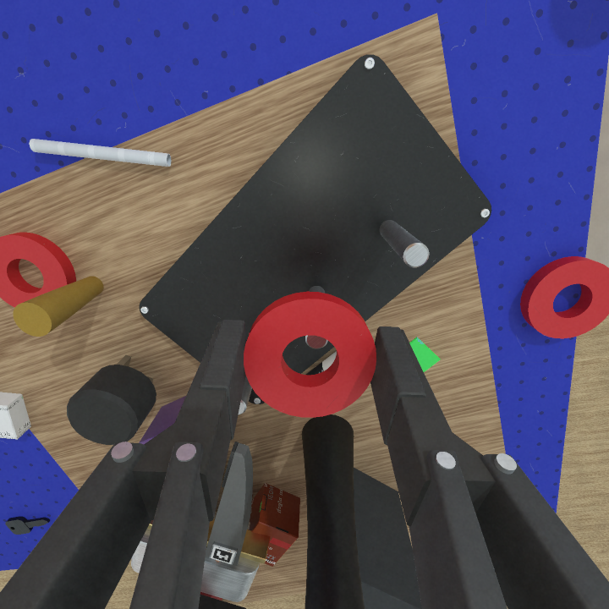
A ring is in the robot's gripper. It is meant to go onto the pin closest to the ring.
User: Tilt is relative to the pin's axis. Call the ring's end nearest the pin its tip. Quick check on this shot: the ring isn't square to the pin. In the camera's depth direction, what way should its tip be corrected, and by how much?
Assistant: Toward the camera, 4°
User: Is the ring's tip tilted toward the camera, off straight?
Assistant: No.
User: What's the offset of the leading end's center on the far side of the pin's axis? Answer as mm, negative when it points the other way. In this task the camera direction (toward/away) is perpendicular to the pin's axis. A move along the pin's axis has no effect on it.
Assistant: -3.5
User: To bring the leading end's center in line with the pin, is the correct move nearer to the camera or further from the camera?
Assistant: further
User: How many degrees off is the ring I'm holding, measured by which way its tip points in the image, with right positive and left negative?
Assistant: -3°
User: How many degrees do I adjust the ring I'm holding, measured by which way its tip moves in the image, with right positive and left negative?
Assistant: 3°
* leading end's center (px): (309,351)
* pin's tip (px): (316,339)
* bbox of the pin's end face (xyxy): [306, 331, 326, 348]
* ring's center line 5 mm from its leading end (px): (309,356)
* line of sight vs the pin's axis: 29°
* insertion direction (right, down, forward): [0.03, -0.39, 0.92]
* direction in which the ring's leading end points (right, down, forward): [-0.02, -0.33, 0.95]
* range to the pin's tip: 15.8 cm
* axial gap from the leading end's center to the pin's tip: 16.1 mm
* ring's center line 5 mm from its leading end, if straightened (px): (309,357)
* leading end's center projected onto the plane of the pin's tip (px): (310,332)
